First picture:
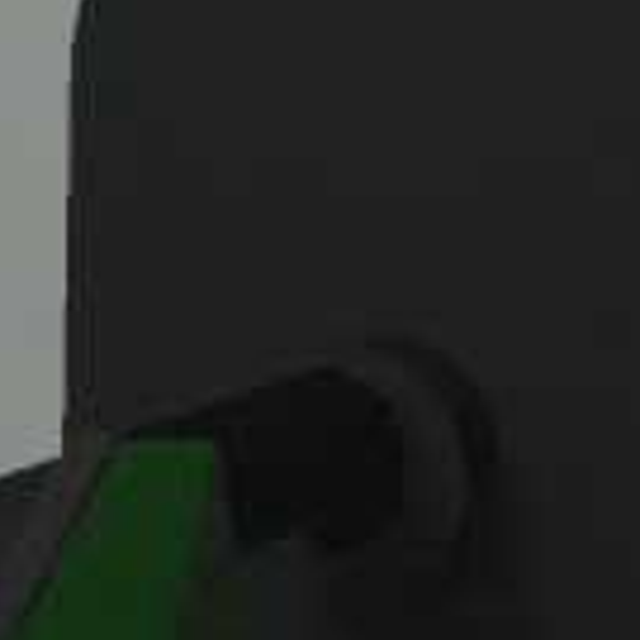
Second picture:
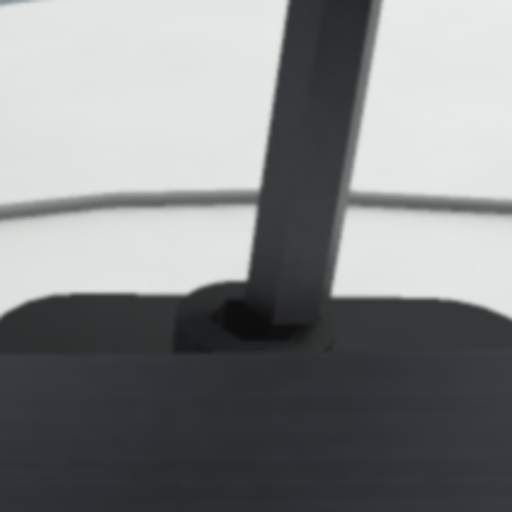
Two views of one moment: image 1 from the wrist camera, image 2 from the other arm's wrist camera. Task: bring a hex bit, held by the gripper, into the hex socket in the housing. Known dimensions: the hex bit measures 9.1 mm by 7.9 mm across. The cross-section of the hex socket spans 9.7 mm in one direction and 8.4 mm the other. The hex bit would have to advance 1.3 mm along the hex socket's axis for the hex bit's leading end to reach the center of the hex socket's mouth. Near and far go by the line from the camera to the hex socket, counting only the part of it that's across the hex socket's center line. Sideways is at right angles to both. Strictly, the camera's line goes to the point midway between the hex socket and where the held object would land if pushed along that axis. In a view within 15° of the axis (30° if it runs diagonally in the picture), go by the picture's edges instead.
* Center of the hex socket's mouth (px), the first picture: (337,480)
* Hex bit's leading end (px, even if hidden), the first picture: (332,435)
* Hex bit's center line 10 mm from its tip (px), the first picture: (281,458)
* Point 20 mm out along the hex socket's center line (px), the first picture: (230,540)
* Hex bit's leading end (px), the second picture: (286,309)
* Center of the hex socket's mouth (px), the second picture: (256,319)
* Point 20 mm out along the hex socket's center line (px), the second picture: (281,138)
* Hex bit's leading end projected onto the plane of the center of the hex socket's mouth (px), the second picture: (284,320)
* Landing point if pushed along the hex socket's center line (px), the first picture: (338,433)
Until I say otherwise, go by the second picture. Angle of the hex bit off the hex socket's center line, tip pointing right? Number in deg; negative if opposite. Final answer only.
0
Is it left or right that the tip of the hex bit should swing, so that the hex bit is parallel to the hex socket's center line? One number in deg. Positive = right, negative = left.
0
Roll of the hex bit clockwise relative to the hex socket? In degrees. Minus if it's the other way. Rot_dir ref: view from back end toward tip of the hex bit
0
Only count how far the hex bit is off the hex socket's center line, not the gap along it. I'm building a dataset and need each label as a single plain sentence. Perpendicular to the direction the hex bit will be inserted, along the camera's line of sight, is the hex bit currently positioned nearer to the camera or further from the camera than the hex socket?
It is positioned further from the camera.
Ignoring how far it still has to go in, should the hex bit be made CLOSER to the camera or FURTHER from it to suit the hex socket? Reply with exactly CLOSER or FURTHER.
CLOSER
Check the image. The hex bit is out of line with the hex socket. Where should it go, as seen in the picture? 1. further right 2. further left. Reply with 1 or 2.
2
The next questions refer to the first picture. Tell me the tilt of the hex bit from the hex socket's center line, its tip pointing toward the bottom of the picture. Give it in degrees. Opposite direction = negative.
1
